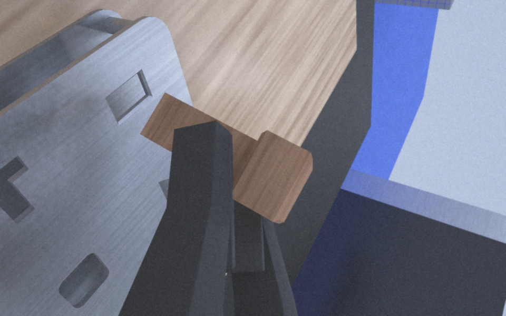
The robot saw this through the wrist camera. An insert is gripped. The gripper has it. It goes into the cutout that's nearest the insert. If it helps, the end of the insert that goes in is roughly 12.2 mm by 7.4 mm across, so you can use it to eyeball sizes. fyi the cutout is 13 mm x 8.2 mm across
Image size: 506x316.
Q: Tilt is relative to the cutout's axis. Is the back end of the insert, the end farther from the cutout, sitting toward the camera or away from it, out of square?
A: Away from it
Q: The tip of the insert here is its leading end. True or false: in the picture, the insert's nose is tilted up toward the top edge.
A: True
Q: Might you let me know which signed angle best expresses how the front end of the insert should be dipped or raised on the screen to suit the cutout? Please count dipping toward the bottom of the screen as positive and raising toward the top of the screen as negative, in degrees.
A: +10°
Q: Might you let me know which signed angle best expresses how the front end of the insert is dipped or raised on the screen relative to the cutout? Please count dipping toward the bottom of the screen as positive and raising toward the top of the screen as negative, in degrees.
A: -10°
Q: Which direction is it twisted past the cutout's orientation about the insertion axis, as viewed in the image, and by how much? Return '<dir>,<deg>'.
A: counterclockwise,29
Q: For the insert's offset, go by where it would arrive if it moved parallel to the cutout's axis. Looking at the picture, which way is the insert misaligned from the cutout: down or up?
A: Down
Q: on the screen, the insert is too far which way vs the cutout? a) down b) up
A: a
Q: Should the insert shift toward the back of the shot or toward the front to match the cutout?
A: Toward the back
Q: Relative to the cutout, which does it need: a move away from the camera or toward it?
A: away
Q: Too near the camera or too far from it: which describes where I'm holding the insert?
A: Too near the camera.
